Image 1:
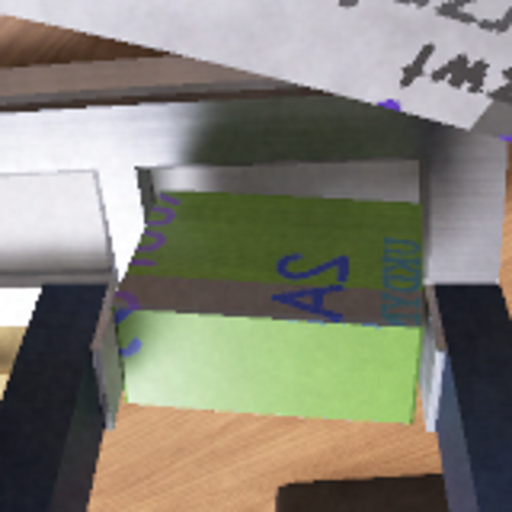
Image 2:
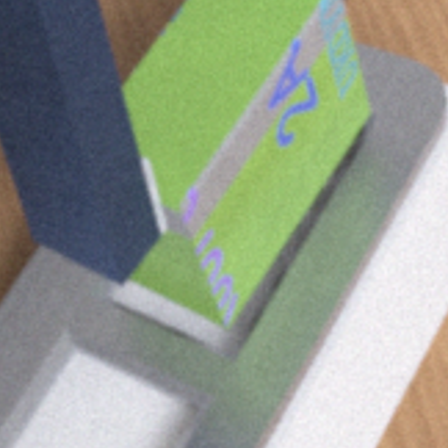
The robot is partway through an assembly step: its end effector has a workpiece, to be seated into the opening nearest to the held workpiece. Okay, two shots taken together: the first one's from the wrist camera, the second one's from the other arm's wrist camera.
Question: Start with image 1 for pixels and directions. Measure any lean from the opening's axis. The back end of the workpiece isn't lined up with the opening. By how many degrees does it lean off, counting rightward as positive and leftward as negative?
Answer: -3.3°
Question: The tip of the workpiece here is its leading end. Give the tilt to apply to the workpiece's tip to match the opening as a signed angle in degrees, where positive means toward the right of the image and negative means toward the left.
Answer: -3.3°
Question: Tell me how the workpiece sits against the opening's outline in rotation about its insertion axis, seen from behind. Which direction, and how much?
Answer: Clockwise, 3.7 degrees
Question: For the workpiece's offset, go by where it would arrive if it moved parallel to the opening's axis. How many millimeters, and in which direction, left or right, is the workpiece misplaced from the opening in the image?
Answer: 1.2 mm, right
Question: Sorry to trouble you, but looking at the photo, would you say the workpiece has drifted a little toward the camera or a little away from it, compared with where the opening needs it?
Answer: away
